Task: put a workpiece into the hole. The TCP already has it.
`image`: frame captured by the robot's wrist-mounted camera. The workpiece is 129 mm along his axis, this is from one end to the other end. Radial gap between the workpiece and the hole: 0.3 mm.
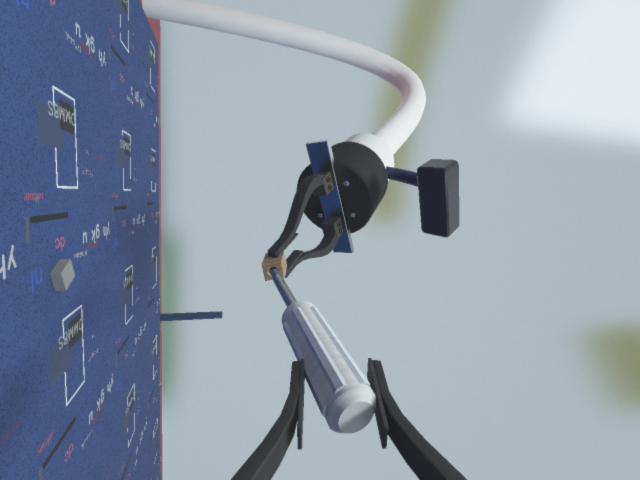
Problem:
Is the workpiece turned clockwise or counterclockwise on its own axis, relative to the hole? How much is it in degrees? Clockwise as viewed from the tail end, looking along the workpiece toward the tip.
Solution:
Can't tell exactly from this view: probably between 29° clockwise and 1° clockwise. A closer look or another angle would help.
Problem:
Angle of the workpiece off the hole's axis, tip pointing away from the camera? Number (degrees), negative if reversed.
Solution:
+6
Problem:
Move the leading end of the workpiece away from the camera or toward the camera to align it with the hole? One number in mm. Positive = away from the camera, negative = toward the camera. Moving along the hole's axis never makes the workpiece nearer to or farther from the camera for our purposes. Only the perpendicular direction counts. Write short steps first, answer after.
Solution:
Tip at (274, 272), hole at (273, 271)
Gap along the axis ≈ 10.7 mm
Pushed straight in, it lands at (275, 266)
Its miss has a component of 5.7 px toward the camera
Scale that way ≈ 1.27 px/mm
Offset = 5.7 / 1.27 = 4.5 mm
=> +4.5
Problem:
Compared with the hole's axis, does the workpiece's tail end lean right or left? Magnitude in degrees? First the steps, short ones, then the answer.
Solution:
Tip at (274, 272)
50 mm back along its center line: (293, 307)
If it were straight, that would be at (263, 311)
The difference has a component of 28.1 px right
At about 1.83 px/mm, that's 28.1 / 1.83 = 15.4 mm
Its tail end leans asin(15.4 / 50) = 18° that way, so its tip points left
=> right, 18°
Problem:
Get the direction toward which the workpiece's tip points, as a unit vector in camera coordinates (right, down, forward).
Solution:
[-0.34, -0.29, 0.89]
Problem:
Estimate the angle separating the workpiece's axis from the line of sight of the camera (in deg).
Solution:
26°
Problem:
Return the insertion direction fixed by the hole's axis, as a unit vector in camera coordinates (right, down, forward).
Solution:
[-0.02, -0.33, 0.94]
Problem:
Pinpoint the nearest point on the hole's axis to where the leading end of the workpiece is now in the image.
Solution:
(271, 278)
